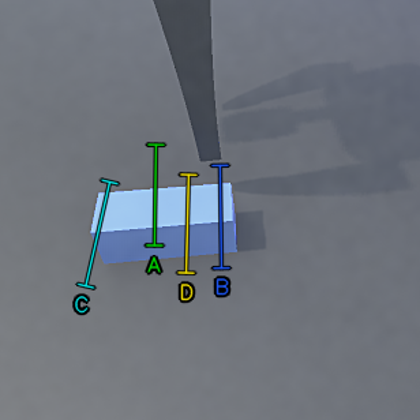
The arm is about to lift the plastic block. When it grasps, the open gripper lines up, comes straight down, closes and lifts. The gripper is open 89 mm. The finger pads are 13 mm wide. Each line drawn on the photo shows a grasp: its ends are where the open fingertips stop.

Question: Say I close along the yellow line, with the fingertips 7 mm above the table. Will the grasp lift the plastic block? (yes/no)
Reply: yes
